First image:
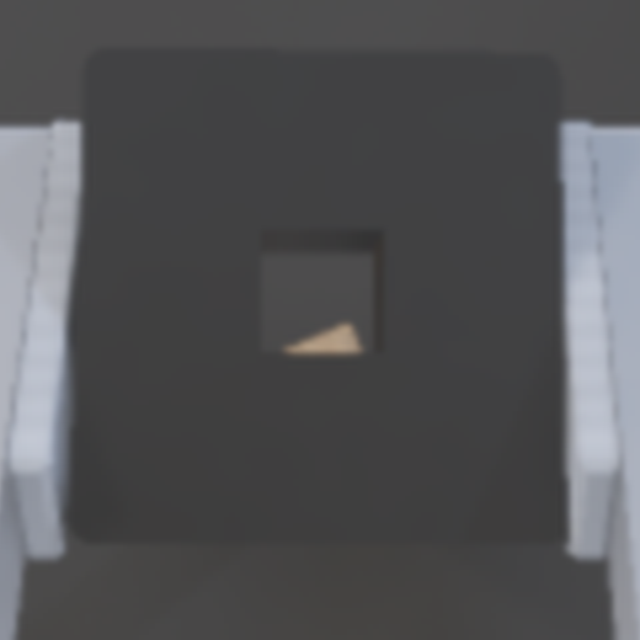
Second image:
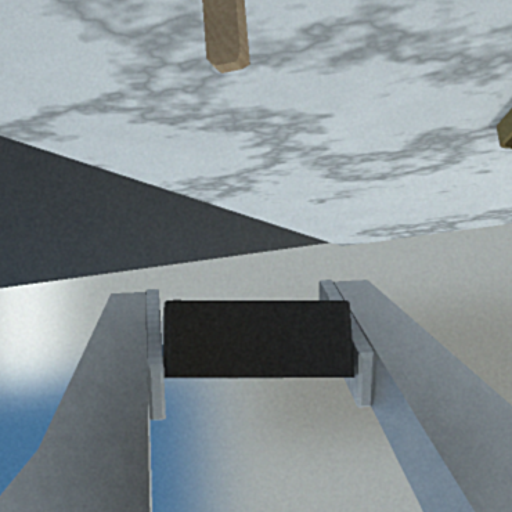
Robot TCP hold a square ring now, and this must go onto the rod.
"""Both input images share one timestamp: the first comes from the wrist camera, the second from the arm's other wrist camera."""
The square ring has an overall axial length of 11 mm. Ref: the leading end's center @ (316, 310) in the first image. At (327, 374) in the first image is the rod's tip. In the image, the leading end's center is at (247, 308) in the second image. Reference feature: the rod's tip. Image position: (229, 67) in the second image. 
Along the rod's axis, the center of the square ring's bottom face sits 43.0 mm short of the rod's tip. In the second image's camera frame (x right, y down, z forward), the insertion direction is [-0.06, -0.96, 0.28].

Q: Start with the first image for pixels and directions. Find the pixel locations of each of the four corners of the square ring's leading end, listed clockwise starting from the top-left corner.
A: (95, 85), (537, 90), (546, 545), (80, 544)
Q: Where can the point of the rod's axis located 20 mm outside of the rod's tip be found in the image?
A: (322, 350)
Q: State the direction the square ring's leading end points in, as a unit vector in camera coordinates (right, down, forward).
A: [-0.06, 0.26, 0.96]
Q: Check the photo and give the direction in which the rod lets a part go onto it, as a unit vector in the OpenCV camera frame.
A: [0.00, 0.27, 0.96]
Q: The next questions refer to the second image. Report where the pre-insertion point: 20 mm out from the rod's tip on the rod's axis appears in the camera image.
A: (237, 174)
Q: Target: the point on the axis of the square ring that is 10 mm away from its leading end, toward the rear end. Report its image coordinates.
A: (249, 371)
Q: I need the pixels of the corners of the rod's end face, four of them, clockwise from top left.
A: (215, 65), (236, 61), (242, 69), (222, 73)
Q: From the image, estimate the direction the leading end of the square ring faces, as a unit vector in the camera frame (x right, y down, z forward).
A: [0.00, -0.96, 0.29]
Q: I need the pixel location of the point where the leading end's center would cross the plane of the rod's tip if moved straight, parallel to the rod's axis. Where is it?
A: (228, 67)
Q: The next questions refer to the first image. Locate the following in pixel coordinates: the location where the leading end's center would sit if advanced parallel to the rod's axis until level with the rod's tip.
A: (329, 372)
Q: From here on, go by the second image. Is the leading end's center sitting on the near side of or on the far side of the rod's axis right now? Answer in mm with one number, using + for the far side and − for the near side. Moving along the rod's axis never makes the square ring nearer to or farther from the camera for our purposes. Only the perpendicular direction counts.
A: 0.2
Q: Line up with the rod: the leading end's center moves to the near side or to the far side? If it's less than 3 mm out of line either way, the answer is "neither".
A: neither
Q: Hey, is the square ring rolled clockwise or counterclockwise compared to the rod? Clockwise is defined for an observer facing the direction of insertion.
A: Clockwise
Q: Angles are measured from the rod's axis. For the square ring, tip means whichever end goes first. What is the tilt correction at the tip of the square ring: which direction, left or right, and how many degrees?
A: Left, 3.1°
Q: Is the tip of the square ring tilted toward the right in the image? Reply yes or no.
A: yes
